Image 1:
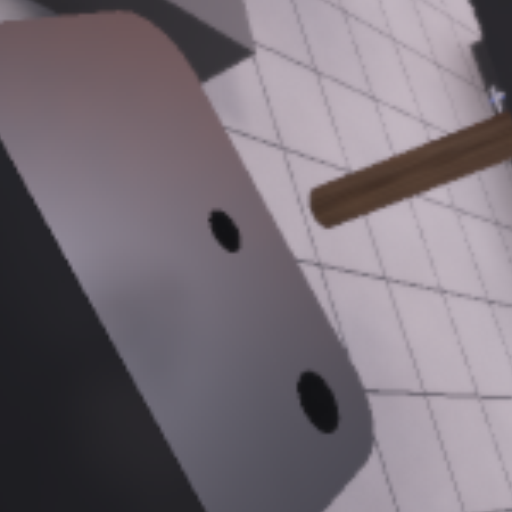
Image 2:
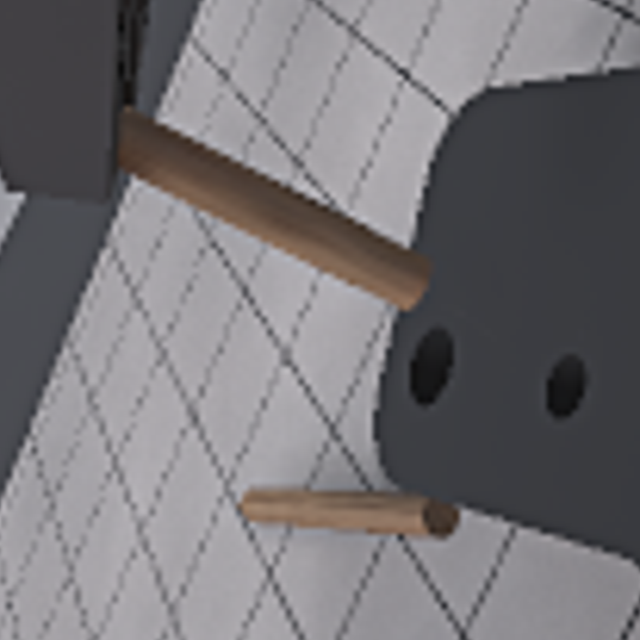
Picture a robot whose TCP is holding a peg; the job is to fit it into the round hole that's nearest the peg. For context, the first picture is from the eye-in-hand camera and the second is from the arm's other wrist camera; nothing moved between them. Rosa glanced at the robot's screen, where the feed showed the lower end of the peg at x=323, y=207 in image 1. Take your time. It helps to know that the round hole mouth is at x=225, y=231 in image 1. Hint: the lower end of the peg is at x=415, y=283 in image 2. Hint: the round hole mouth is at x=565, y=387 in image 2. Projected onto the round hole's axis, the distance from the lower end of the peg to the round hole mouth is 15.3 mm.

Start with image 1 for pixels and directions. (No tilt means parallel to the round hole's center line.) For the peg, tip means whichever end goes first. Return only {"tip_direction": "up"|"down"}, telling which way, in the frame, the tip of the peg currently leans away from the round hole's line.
{"tip_direction": "up"}
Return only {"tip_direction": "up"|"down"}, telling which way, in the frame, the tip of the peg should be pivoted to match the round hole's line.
{"tip_direction": "down"}
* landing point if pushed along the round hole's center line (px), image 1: x=217, y=263
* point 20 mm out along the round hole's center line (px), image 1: x=360, y=159
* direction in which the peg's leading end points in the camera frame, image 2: [0.87, 0.45, 0.19]
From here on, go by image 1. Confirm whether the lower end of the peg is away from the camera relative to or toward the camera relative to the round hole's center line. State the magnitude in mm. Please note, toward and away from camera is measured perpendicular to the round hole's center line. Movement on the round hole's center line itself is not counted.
toward, 5 mm
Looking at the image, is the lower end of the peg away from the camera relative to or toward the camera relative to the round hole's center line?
toward
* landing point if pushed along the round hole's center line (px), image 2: x=558, y=326
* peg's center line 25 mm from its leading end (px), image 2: x=169, y=160
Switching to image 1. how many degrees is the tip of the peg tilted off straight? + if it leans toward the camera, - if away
-10°
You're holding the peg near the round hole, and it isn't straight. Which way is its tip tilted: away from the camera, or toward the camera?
away
